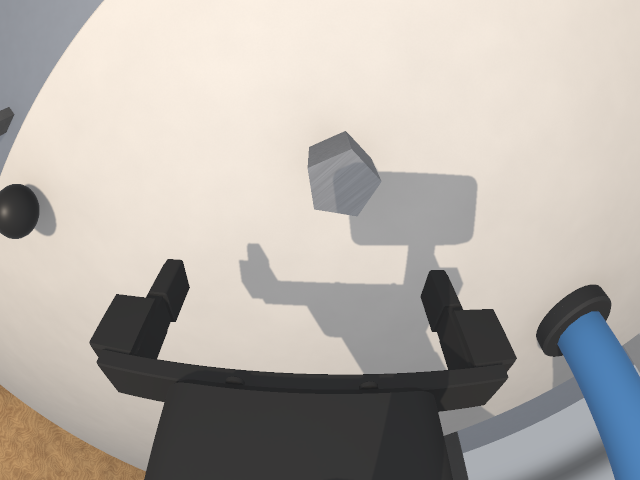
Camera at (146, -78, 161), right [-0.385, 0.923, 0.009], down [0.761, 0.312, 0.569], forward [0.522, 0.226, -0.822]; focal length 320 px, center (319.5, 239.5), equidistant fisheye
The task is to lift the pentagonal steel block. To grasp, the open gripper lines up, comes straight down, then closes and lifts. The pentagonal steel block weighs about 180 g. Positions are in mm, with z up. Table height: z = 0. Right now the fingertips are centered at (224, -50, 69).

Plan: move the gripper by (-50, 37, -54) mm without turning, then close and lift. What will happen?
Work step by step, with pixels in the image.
Open fingertips: (319, 148) and (497, 167)
Their height above the table: 15 mm
Way in: a finger hits the pentagonal steel block at (308, 174).
Answer: A finger hits the pentagonal steel block on the way in.

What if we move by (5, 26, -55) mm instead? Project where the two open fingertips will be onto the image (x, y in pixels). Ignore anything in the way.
(261, 230) and (429, 237)

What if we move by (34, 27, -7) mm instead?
(236, 329) and (424, 333)

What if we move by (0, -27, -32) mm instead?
(157, 213) and (357, 220)

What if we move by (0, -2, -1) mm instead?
(183, 270) and (419, 280)

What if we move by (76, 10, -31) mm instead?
(203, 329) and (355, 338)

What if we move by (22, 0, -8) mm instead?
(186, 295) and (393, 304)

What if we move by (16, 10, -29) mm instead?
(219, 264) and (408, 271)

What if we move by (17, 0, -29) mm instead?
(199, 260) and (389, 268)
